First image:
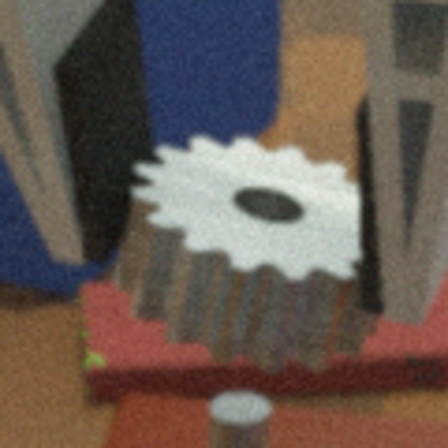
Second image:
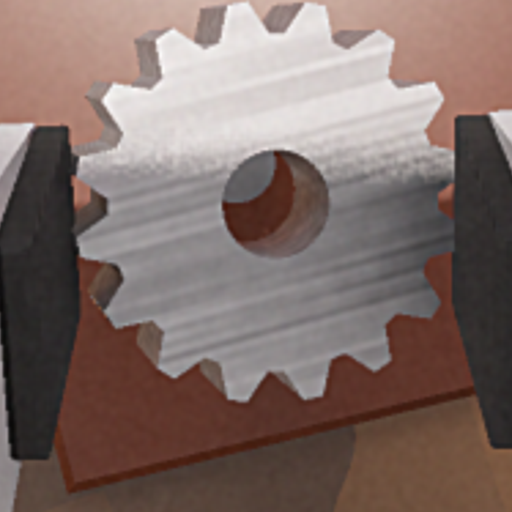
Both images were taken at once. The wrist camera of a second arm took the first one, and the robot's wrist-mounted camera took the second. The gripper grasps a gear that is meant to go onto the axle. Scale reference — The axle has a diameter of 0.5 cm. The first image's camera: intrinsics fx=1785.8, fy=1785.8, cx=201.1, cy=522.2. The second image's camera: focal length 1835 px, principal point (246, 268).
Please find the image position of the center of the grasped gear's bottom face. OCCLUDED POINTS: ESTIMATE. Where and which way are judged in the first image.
(246, 296)
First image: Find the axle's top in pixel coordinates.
(240, 407)
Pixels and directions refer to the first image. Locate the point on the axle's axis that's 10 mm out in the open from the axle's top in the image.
(242, 299)
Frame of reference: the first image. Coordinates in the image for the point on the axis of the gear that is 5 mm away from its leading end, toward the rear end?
(259, 242)
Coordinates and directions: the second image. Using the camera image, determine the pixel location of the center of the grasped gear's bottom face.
(245, 191)
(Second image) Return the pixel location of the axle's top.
(235, 163)
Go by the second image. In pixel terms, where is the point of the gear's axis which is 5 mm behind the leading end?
(263, 198)
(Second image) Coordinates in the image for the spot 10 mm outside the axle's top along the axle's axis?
(232, 173)
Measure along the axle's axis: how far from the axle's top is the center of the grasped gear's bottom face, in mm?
11 mm
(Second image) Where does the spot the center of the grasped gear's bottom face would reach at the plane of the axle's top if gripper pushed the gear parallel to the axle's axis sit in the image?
(246, 178)
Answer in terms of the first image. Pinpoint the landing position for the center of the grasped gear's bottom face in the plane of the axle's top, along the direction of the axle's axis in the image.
(244, 414)
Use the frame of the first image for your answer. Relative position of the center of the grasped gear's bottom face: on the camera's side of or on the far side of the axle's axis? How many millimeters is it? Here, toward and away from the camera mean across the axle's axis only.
camera's side, 1 mm
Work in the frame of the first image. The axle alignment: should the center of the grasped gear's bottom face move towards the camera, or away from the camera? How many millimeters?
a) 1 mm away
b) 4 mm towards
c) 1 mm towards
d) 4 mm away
a
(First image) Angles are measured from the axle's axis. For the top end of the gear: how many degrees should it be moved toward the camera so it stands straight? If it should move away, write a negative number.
-5°
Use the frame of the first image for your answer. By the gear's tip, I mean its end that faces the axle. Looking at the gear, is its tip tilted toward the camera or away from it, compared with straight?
away
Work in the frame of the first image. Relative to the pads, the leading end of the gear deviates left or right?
left
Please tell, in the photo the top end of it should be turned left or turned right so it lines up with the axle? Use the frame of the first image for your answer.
left
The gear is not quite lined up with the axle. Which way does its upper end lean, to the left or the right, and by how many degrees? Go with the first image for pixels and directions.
To the right, 11°
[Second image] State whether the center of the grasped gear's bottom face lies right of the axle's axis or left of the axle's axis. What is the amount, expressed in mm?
right, 1 mm
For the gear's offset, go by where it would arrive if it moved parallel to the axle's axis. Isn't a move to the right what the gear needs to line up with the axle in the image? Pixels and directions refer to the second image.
No
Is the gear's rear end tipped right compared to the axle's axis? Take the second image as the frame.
yes
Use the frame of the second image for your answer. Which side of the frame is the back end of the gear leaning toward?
Right
